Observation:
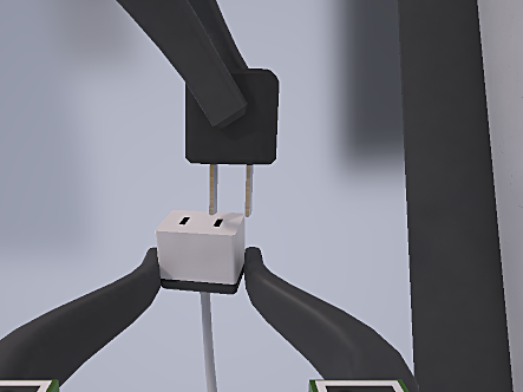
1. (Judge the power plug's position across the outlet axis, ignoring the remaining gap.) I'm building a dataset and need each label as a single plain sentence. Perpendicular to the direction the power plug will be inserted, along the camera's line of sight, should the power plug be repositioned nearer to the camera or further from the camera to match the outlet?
It should be repositioned further from the camera.
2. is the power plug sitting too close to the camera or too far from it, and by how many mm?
too close to the camera, 2 mm
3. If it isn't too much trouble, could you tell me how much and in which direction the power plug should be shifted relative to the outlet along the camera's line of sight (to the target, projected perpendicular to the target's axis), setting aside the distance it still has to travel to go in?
2 mm away from the camera
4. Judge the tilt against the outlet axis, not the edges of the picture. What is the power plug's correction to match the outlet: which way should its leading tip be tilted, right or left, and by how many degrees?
Right, 3.1 degrees
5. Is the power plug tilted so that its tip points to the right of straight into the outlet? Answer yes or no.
no
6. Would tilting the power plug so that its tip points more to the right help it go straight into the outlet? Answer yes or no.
yes
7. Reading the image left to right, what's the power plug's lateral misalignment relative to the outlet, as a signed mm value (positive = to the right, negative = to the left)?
+11 mm
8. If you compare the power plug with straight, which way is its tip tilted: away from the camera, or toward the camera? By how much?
Toward the camera, 13.3 degrees
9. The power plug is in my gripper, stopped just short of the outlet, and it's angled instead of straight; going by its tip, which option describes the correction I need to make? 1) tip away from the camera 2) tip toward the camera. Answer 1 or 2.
1
